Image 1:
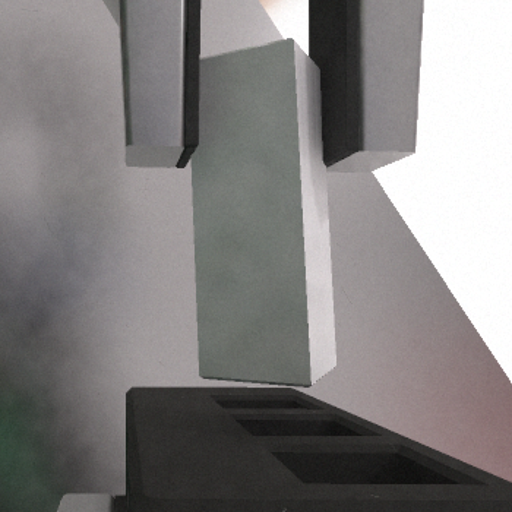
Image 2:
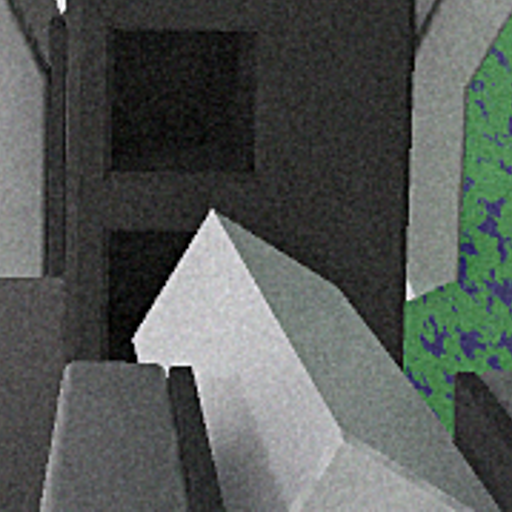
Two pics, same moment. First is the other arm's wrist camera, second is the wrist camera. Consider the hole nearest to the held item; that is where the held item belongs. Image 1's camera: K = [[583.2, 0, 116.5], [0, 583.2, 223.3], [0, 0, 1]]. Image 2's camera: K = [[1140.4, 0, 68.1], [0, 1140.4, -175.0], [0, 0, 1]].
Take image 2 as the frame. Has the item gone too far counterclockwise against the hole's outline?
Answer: No

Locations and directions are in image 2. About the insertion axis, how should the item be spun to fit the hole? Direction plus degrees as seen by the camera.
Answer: CCW 31°
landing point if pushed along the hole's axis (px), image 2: (223, 278)
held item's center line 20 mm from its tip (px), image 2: (272, 386)

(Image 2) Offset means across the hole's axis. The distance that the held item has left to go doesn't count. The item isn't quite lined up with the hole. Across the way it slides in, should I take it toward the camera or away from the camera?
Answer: away
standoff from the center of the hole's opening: 9.0 mm
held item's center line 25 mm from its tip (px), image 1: (263, 229)
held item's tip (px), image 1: (270, 373)
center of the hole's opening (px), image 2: (180, 304)

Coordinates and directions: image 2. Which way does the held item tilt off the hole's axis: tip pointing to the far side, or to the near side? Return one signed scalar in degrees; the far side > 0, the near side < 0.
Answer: 4

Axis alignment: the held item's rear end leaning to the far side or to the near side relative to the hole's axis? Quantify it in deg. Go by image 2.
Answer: near side, 4°

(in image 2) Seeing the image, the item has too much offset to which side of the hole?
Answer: The right

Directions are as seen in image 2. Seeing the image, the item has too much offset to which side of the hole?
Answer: The right

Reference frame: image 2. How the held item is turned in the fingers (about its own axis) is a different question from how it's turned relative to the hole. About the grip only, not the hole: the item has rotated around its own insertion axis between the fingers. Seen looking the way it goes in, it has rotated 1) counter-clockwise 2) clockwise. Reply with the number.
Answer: 2
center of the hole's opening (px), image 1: (298, 423)
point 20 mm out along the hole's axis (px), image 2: (201, 388)
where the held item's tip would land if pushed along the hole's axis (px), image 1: (272, 427)
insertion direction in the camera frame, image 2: [-0.02, -0.06, 1.00]
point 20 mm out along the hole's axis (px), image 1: (293, 309)
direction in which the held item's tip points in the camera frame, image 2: [-0.05, 0.03, 1.00]
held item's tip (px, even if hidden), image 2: (234, 311)

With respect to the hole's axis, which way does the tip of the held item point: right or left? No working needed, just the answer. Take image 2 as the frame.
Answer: left

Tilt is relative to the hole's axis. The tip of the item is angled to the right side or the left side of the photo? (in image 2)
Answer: It is angled to the left side.
